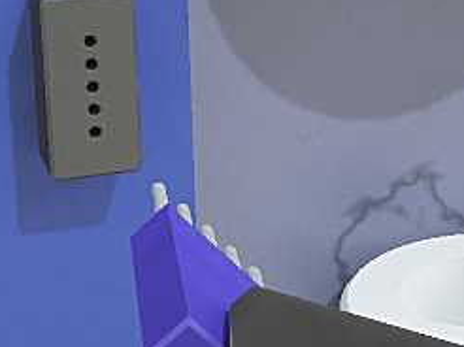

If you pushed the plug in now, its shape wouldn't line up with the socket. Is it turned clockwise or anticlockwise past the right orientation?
It's turned anticlockwise past it.
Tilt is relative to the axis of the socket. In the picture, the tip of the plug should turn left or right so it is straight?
left
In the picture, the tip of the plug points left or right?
right
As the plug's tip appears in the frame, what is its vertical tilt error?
Tip tilted up
